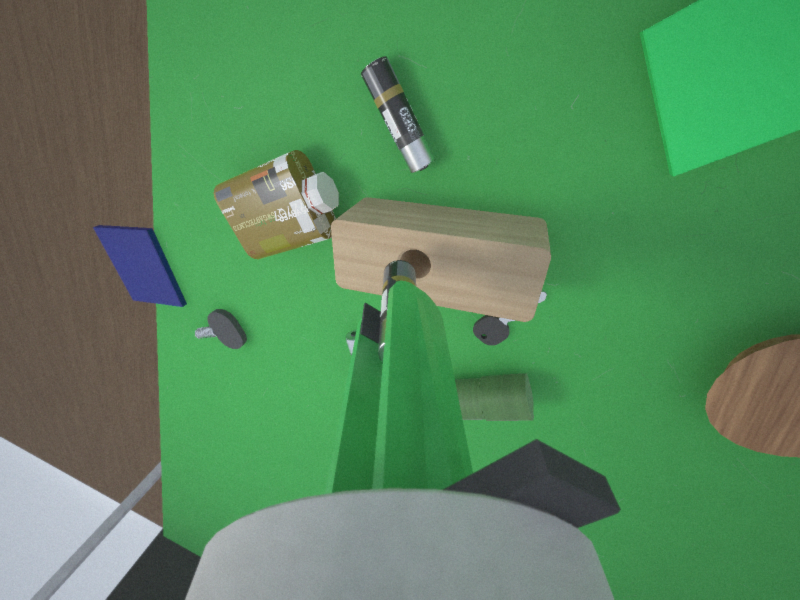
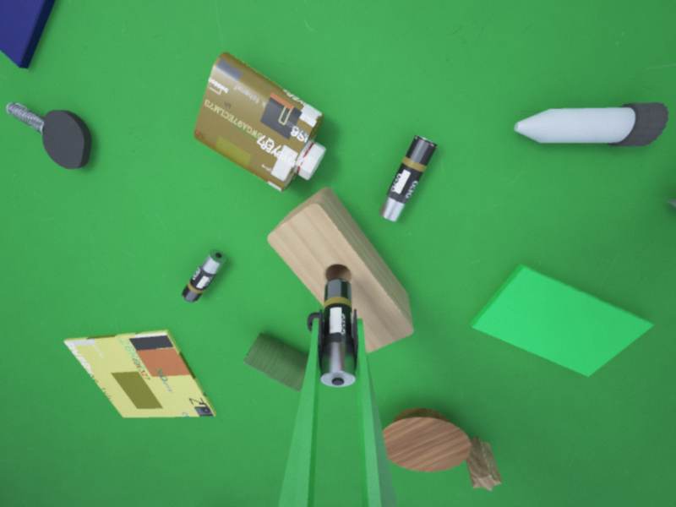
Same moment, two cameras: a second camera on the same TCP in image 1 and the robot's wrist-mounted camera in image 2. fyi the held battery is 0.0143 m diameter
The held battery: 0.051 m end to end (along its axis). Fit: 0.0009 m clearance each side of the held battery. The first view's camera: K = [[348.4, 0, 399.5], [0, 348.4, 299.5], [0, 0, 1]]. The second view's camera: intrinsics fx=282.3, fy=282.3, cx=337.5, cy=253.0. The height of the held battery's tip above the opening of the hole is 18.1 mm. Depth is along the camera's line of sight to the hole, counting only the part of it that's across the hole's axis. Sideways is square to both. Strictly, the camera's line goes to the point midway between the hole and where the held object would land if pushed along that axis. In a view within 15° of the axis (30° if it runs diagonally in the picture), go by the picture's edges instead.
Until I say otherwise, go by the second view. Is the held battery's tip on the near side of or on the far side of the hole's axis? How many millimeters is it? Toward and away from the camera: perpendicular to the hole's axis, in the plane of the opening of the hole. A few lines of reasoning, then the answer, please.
The second view: leading end at (337, 286), hole at (338, 276)
The first view: leading end at (399, 273), hole at (414, 265)
Let g be the gap along the axis, d the offset away from the second view's camera, and s the offset to the right in the second view
s ≈ 1.2 mm
In the second view it looks 5.3 mm out along the axis: 0.52 g + 0.85 d - 0.01 s = 5.3
In the first view it looks -4.0 mm across the axis (right is positive): 0.91 d + 0.4 s = -4.0
Solving: g = 18.3 mm, d = -4.9 mm
Answer: Near side, 4.9 mm
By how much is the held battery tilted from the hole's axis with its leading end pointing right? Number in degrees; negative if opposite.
-10
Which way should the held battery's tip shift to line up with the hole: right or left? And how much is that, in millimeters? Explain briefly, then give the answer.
Leading end at (337, 286), hole at (338, 276)
Gap along the axis ≈ 18.1 mm
Pushed straight in, it lands at (341, 270)
Its miss has a component of 2.0 px right
Scale that way ≈ 1.67 px/mm
Offset = 2.0 / 1.67 = 1.2 mm
Answer: Left, 1.2 mm
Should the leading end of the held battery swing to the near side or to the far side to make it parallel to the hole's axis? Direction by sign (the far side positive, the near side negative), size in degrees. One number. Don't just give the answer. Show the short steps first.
Leading end at (337, 286)
50 mm back along its center line: (337, 380)
If it were straight, that would be at (321, 358)
The difference has a component of 22.0 px to the far side
At about 1.8 px/mm, that's 22.0 / 1.8 = 12.2 mm
Its tail end leans asin(12.2 / 50) = 14° that way, so its leading end points to the near side
Answer: 14
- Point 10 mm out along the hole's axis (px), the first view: (409, 274)
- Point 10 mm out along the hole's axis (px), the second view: (336, 285)
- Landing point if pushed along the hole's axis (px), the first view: (410, 256)
